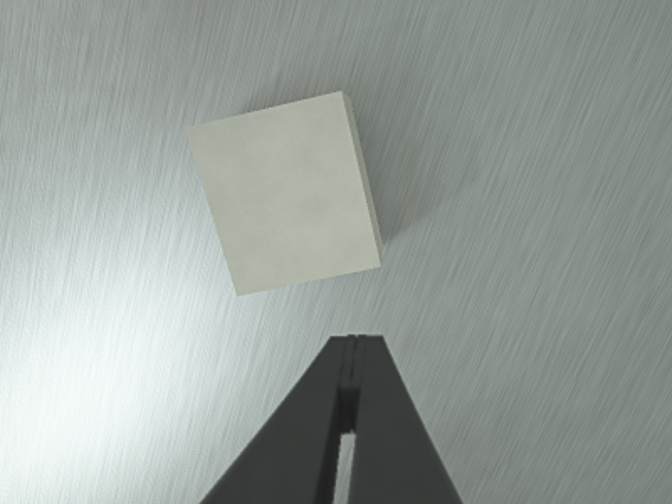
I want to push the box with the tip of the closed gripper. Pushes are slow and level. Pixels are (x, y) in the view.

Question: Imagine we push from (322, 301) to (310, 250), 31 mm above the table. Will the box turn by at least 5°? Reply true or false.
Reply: false
